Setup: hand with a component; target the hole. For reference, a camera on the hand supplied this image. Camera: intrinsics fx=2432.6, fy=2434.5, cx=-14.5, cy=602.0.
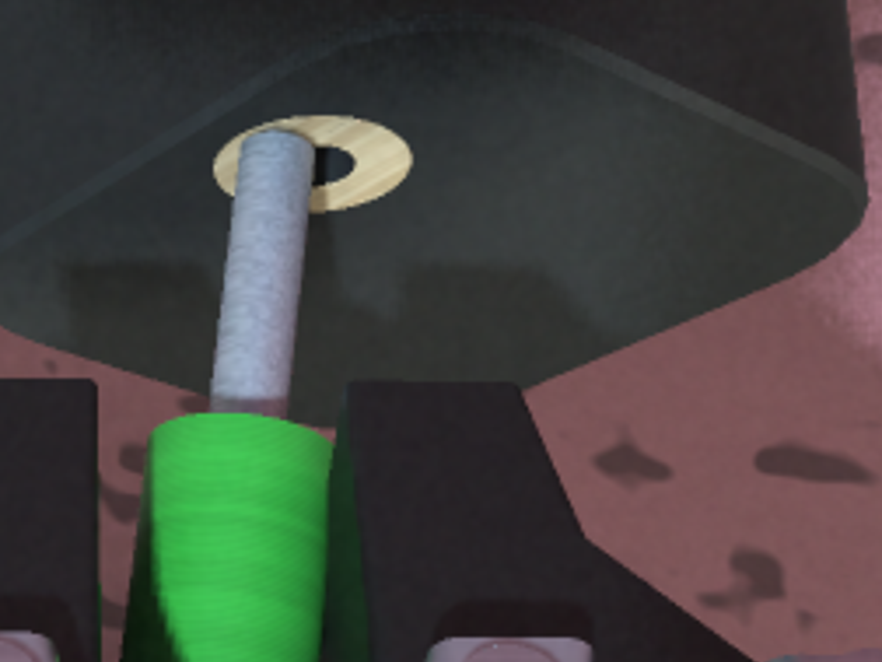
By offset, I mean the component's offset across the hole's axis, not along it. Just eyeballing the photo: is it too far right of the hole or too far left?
It's too far left.

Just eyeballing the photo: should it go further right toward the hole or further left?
It should go further right.

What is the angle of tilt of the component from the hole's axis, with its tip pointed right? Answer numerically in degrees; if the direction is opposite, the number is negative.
7

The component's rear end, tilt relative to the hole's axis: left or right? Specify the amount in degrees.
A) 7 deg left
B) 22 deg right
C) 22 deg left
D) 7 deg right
A

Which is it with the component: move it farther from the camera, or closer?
Move it farther from the camera, 3.4 mm.

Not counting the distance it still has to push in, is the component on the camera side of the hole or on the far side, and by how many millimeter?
On the camera side, 3.4 mm.

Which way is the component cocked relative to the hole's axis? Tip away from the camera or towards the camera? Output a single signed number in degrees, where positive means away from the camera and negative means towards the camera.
1
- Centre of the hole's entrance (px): [312, 165]
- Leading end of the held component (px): [278, 141]
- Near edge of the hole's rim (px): [311, 144]
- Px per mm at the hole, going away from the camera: 8.9
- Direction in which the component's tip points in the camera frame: [0.14, -0.94, 0.31]
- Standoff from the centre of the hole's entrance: 0.3 mm
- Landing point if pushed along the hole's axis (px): [278, 136]
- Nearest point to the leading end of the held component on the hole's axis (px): [312, 170]
